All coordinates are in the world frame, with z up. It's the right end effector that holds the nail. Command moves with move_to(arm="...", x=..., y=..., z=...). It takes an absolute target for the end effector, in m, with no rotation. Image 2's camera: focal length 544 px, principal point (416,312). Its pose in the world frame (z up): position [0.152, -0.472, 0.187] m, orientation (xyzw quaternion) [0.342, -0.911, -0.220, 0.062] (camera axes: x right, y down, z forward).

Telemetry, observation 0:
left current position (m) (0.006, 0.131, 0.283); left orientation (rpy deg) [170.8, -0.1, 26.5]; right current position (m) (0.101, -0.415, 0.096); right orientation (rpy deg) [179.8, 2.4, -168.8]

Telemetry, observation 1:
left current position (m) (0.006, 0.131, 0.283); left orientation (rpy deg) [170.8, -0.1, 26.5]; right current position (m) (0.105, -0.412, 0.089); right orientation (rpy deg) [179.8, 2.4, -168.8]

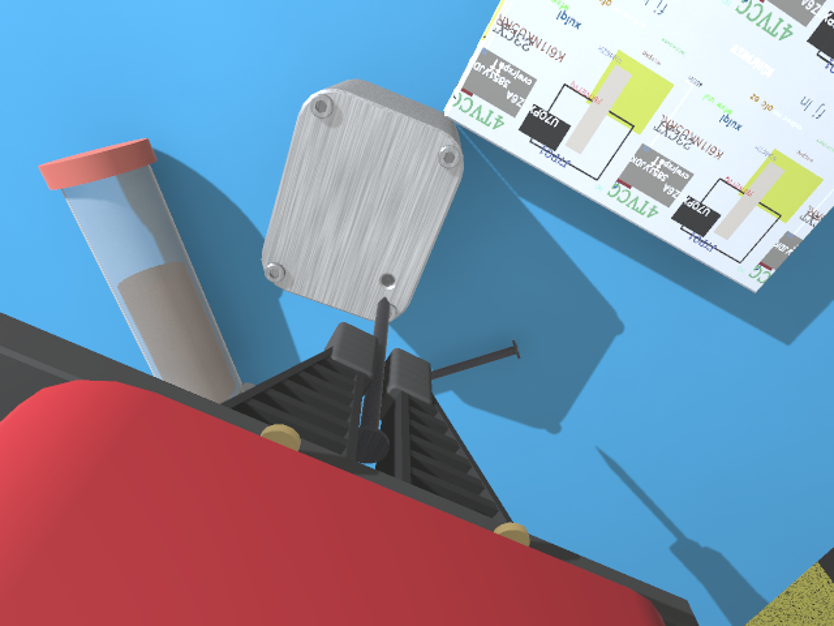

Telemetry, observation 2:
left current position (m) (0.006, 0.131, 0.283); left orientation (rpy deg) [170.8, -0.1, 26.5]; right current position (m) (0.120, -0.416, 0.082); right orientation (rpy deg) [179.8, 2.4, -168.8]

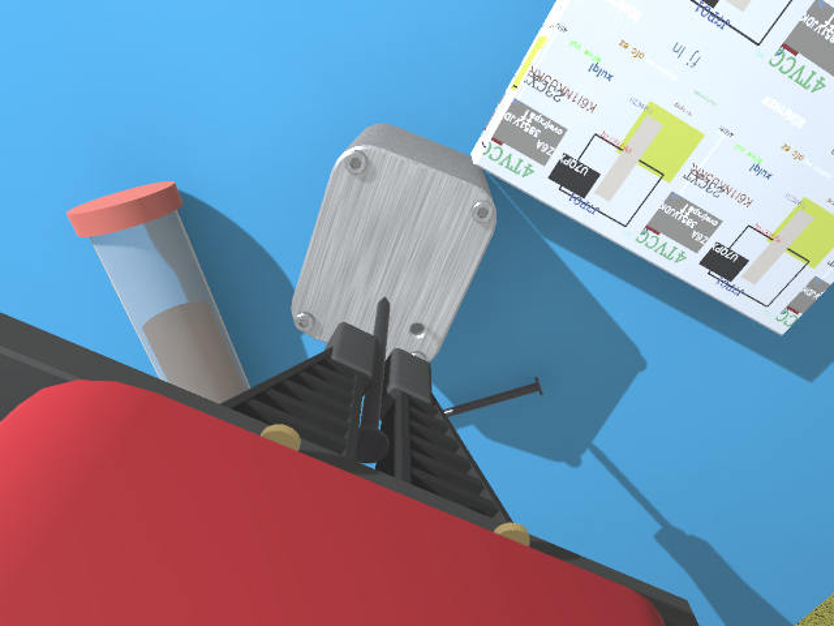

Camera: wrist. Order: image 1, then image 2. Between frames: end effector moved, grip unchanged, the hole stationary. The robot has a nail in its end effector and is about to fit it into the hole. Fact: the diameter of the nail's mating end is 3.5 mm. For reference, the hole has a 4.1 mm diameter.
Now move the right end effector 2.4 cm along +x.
move_to(arm="right", x=0.144, y=-0.416, z=0.082)
